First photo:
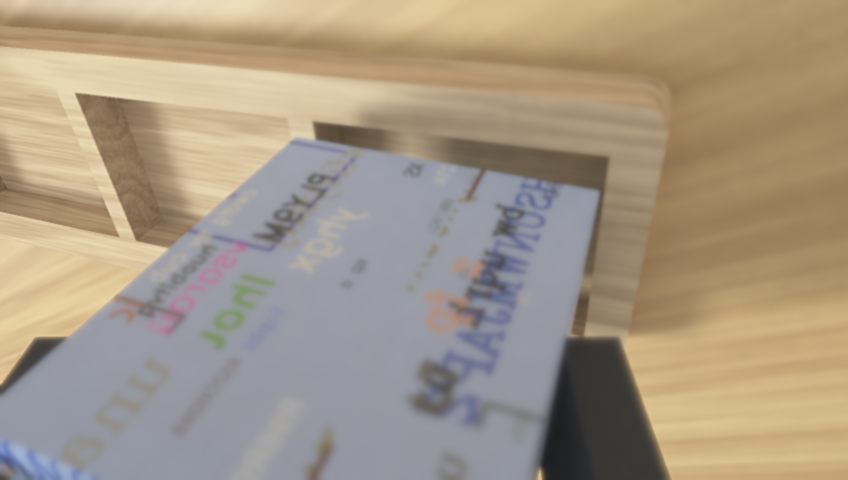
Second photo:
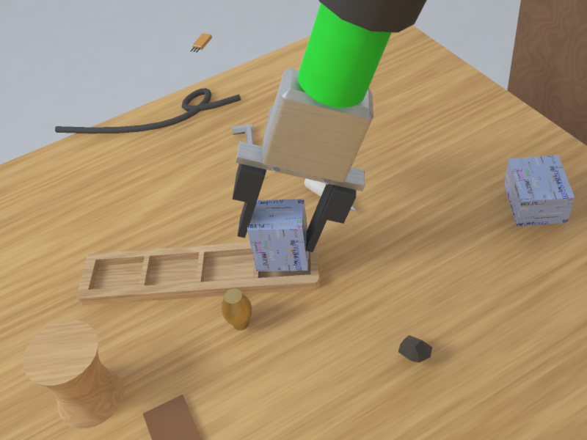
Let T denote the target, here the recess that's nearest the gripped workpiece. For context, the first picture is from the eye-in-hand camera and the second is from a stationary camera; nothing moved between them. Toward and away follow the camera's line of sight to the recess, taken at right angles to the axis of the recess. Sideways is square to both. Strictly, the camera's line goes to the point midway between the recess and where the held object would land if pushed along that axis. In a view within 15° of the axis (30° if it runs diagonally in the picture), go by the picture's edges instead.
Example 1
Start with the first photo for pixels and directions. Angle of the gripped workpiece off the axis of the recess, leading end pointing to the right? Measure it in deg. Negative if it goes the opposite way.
-1
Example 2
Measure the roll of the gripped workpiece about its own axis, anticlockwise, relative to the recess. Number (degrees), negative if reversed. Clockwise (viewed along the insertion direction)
-3
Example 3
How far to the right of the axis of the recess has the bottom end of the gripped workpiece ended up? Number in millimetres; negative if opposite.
-0.4
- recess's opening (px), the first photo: (451, 232)
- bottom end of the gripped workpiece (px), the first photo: (436, 252)
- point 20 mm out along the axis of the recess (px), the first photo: (397, 326)
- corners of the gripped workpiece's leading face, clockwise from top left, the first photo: (297, 135), (599, 189), (564, 360), (320, 297)
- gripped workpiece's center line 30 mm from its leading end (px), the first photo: (337, 429)
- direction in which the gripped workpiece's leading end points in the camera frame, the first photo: [0.34, -0.57, 0.75]
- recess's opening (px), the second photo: (284, 260)
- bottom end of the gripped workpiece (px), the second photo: (283, 256)
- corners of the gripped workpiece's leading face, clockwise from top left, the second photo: (259, 242), (309, 241), (307, 270), (256, 271)
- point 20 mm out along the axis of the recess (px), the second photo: (281, 243)
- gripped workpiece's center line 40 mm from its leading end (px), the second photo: (277, 221)
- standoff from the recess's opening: 5.3 mm
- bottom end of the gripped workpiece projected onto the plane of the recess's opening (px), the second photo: (283, 260)
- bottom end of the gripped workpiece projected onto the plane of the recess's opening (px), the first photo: (448, 231)
